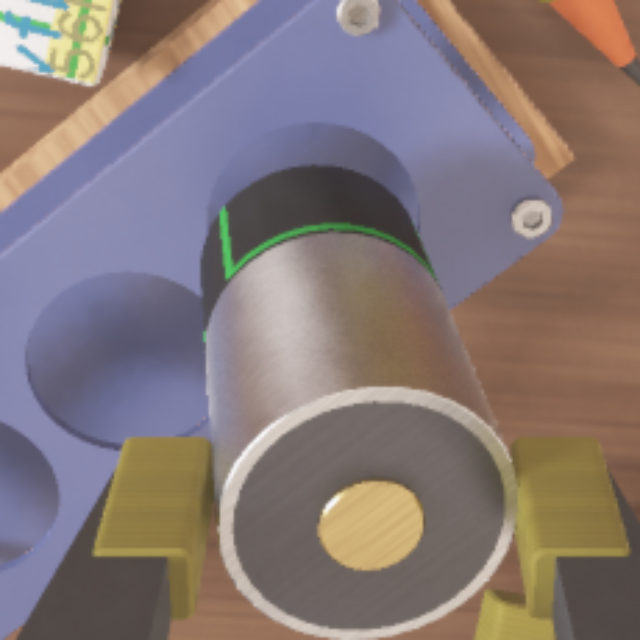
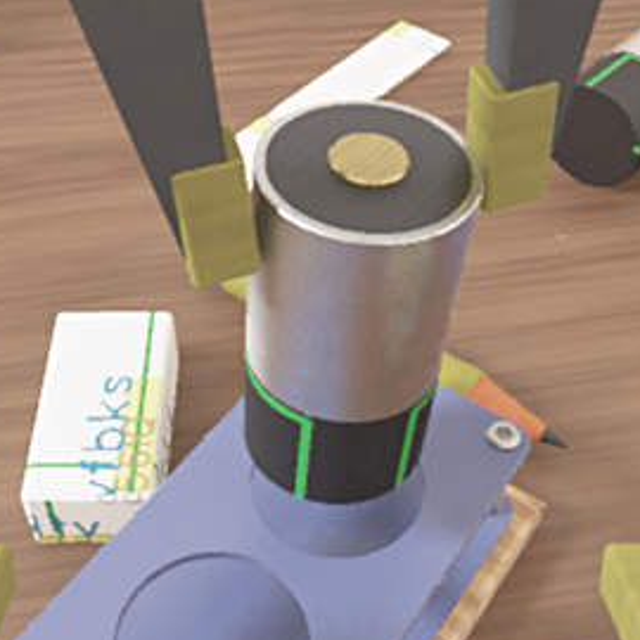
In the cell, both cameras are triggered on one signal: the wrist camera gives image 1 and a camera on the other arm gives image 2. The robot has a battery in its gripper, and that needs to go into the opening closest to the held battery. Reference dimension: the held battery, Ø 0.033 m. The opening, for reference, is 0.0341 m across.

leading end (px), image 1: [311, 266]
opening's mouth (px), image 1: [314, 222]
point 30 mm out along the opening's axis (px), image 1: [322, 312]
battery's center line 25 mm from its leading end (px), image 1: [331, 351]
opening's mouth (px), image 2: [337, 481]
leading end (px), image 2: [333, 430]
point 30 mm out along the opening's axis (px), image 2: [340, 382]
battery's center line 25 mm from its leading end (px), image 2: [345, 337]
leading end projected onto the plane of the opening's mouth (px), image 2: [332, 481]
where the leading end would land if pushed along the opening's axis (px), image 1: [308, 220]
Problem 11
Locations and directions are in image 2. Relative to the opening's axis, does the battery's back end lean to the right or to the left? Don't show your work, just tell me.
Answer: right
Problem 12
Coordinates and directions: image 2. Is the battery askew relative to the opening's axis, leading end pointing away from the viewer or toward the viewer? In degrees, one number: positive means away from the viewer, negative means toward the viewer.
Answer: -1
